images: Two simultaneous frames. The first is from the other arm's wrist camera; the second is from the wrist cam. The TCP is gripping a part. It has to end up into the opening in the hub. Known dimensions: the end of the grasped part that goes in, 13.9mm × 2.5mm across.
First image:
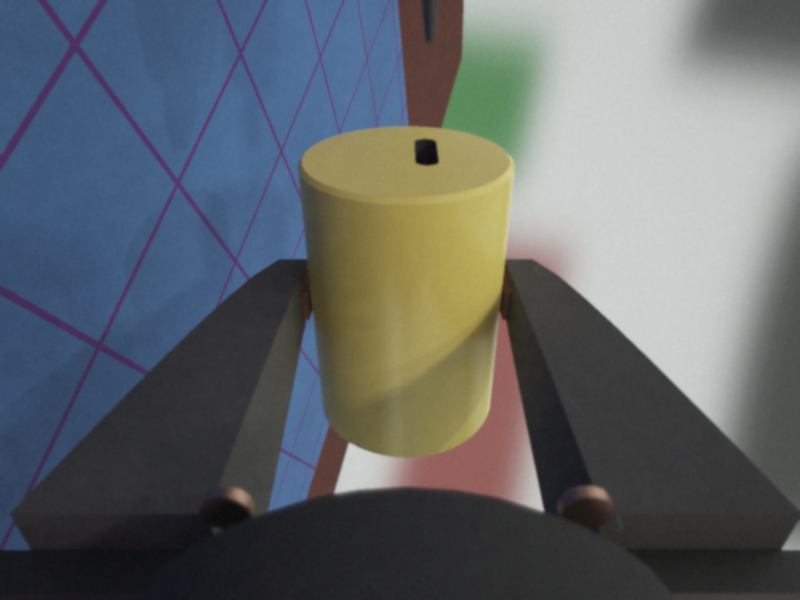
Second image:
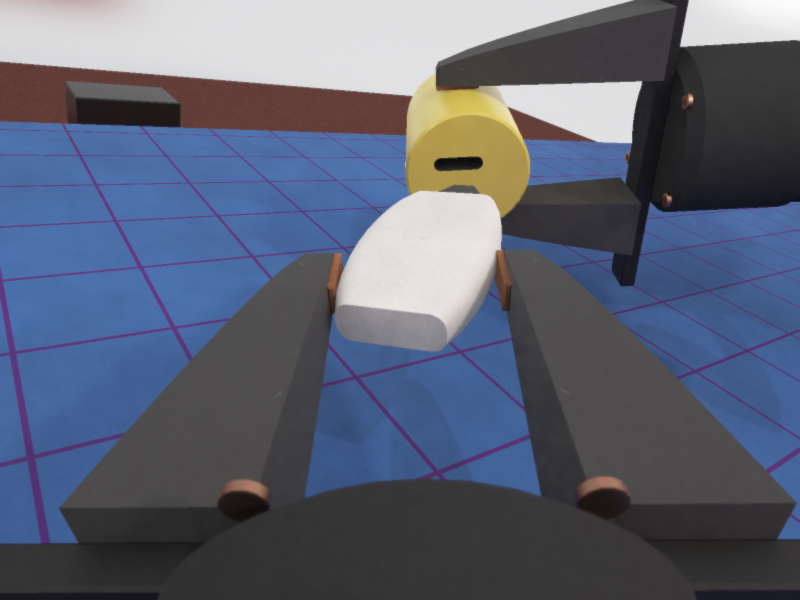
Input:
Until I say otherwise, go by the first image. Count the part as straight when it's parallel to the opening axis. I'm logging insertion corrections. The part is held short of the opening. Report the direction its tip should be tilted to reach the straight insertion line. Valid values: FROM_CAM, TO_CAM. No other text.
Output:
FROM_CAM
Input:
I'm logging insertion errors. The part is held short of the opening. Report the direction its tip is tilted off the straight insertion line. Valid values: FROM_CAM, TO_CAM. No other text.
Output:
TO_CAM
